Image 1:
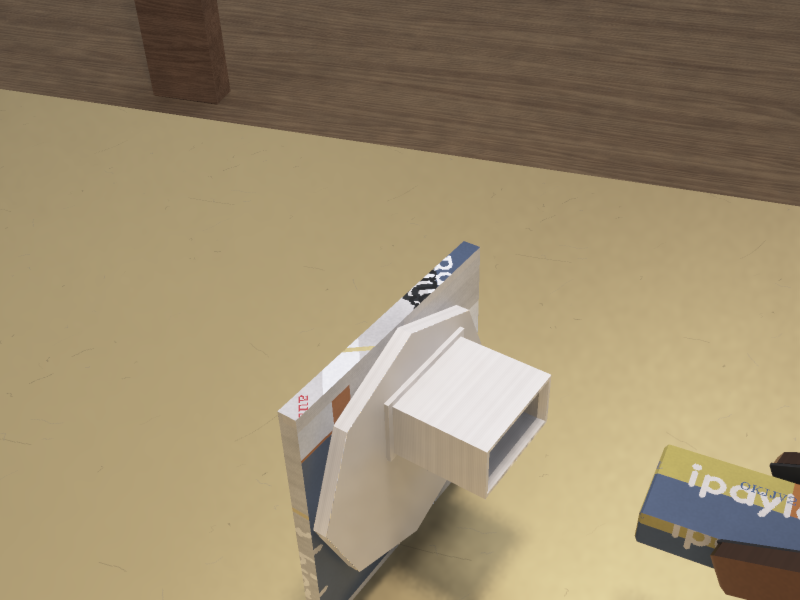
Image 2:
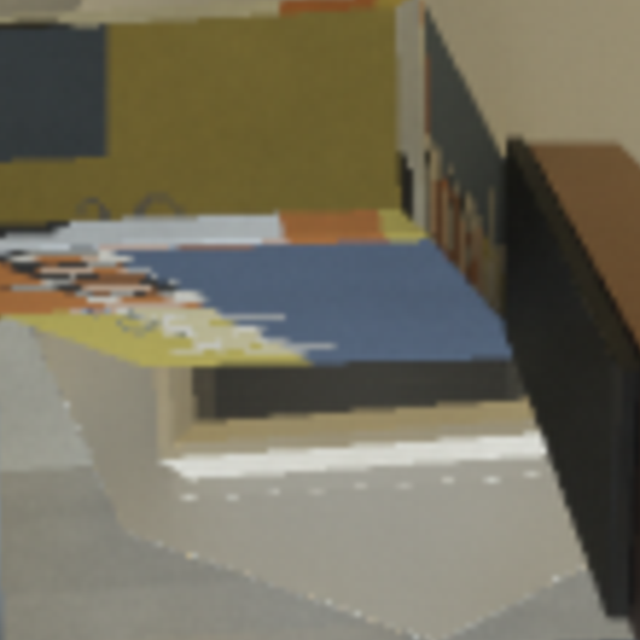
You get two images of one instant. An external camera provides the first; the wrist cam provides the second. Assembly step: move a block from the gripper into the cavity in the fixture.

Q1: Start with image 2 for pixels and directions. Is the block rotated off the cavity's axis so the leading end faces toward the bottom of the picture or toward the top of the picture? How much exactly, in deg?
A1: Up, 0.8°
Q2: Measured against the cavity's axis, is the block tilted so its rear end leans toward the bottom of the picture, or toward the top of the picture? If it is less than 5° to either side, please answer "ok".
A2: ok
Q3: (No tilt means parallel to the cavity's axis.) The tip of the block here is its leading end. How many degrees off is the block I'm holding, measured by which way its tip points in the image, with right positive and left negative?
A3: 8.6°
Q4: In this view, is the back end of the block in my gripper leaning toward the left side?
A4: Yes
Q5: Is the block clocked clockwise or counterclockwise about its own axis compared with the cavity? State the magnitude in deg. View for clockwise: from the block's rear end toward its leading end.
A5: Clockwise, 3.6°
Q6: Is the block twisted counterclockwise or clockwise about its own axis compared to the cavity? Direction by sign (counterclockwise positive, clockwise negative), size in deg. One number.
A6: -3.6
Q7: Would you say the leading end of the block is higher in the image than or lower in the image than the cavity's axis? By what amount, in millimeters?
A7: Lower, 1.3 mm
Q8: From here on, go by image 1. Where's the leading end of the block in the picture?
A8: (649, 490)
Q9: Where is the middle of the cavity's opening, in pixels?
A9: (518, 435)
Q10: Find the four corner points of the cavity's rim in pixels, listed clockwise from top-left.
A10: (545, 389), (542, 420), (491, 484), (492, 453)
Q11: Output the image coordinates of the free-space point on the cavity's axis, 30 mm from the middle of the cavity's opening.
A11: (612, 479)
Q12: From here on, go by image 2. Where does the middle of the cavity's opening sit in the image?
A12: (355, 335)
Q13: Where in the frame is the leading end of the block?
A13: (336, 287)
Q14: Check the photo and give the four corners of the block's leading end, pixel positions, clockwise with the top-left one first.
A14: (161, 231), (516, 218), (521, 346), (160, 355)
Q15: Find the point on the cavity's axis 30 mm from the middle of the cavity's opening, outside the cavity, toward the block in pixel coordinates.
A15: (350, 289)
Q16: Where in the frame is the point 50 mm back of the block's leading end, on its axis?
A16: (171, 165)
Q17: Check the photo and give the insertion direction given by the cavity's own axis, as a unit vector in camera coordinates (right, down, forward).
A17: [0.07, 0.27, 0.96]
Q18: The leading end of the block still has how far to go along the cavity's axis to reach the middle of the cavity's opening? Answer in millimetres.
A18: 40.7 mm
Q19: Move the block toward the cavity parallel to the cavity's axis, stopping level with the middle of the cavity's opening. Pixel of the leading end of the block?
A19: (345, 350)
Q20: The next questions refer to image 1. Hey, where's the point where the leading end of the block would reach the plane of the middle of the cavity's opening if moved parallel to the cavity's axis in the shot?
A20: (520, 430)
